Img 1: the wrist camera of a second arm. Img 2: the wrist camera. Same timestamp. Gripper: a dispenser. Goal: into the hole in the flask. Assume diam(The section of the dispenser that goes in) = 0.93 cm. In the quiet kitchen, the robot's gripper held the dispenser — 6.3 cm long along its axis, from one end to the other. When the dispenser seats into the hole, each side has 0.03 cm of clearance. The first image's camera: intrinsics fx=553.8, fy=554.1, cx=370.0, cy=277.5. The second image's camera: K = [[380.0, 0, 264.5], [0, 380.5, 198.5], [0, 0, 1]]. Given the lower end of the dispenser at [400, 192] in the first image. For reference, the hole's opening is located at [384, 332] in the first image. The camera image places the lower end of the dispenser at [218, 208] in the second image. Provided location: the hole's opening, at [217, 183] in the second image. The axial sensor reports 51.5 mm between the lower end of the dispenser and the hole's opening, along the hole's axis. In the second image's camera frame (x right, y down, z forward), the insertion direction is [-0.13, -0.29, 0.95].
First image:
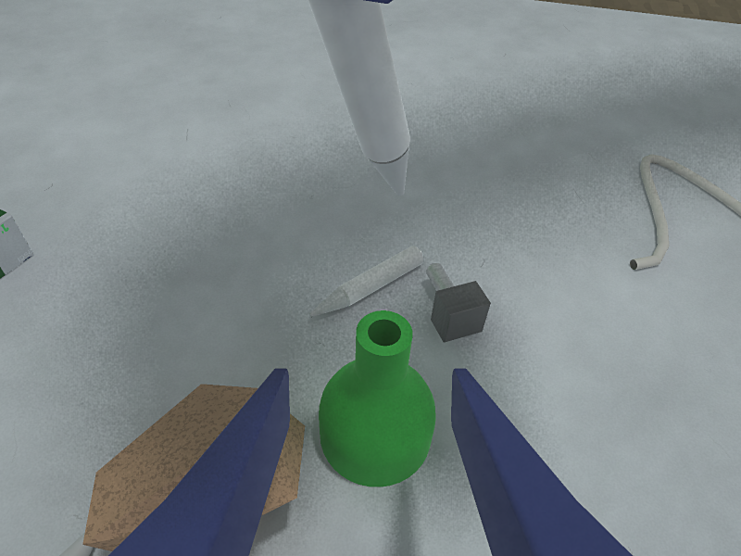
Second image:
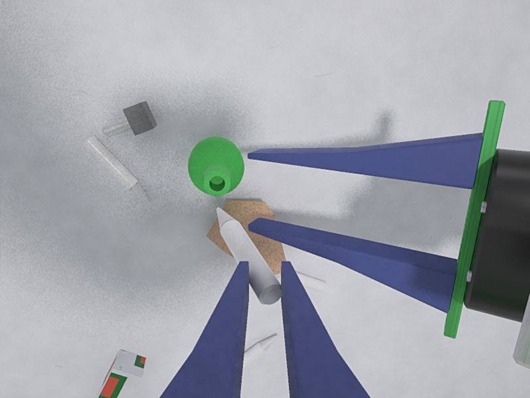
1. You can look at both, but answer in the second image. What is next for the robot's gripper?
Tilt the dispenser's tail end 17° to the left and 14° toward the top of the picture, pivoting on its tip. Move the dispenser 0.8 mm toward the bottom of the picture. Then guide it straight in.
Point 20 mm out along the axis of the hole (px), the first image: [388, 286]
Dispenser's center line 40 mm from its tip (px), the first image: [360, 55]
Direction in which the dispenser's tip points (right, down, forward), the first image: [0.21, 0.42, 0.88]
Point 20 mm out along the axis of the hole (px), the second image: [217, 192]
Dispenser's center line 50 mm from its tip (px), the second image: [258, 274]
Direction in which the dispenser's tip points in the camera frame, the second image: [-0.41, -0.49, 0.76]
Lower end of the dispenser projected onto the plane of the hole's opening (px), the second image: [216, 182]
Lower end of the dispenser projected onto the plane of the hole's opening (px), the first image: [387, 331]

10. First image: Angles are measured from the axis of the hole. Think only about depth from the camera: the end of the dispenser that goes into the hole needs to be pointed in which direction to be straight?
Toward the camera

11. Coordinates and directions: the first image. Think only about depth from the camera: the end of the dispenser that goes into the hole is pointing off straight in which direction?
Away from the camera

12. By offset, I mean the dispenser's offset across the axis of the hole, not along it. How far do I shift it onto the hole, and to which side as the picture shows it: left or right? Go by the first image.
0.7 mm to the left

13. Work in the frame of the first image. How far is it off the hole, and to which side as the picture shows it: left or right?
0.7 mm to the right
